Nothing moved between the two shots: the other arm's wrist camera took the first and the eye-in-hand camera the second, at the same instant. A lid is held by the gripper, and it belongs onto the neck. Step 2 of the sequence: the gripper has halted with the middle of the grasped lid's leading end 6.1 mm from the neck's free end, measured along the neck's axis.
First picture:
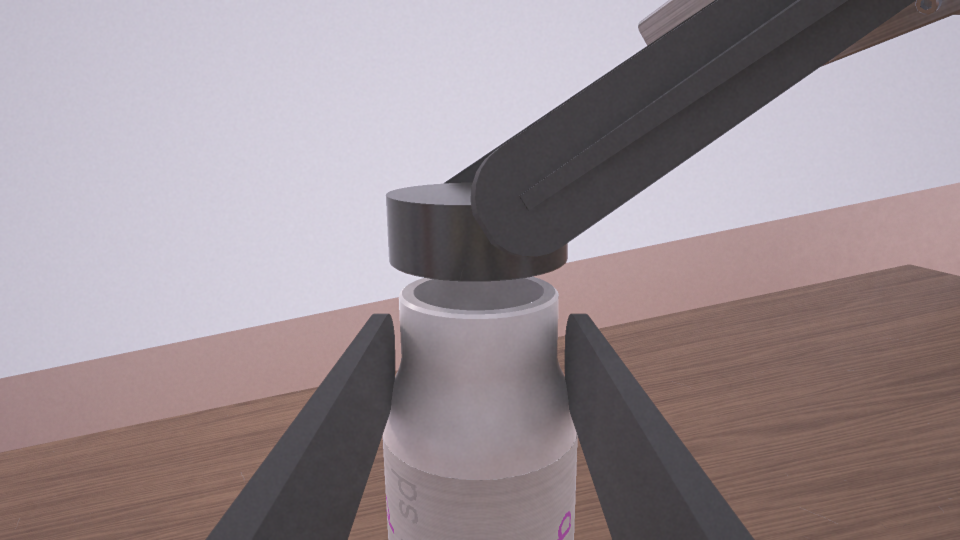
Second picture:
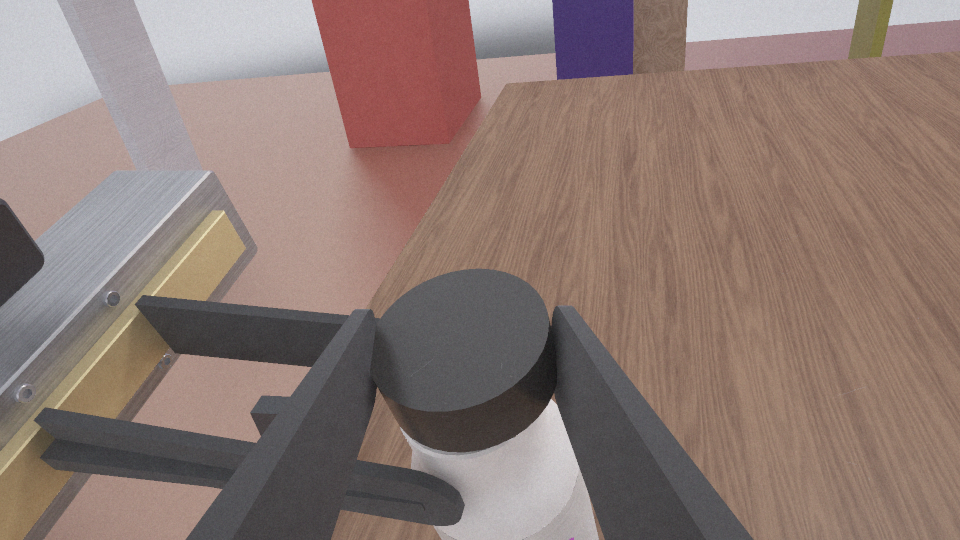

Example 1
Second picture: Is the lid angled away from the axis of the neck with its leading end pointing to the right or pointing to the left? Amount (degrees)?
0°
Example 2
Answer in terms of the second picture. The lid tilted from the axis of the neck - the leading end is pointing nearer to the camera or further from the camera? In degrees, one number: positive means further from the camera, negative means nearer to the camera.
0
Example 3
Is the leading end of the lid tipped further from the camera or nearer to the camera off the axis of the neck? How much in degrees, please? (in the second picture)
0°
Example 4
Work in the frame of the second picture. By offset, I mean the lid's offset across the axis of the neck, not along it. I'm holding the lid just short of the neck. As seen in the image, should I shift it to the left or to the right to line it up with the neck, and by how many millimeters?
To the left, 2.5 mm
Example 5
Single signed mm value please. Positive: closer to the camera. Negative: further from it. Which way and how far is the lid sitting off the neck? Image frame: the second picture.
1.6
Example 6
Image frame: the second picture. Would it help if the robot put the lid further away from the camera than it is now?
Yes
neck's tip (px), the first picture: [478, 289]
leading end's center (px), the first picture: [478, 258]
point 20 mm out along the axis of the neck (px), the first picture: [477, 194]
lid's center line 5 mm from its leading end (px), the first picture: [478, 235]
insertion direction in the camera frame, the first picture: [0.01, 0.97, 0.25]
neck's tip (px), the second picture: [466, 390]
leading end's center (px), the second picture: [472, 375]
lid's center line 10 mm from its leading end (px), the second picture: [461, 345]
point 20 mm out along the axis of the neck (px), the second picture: [442, 332]
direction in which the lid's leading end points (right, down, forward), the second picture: [0.23, 0.73, 0.65]
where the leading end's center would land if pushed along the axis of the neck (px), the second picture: [479, 391]
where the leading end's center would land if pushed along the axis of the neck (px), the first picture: [478, 285]
